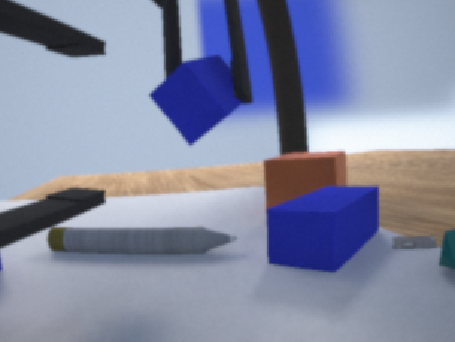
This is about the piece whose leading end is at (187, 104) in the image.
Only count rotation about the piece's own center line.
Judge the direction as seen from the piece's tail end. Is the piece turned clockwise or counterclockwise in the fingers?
clockwise
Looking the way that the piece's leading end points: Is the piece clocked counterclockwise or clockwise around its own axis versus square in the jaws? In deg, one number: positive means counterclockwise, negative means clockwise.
-26
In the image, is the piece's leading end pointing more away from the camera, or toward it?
toward
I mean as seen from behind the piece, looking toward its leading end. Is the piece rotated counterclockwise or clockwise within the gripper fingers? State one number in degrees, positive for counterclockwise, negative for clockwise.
-26
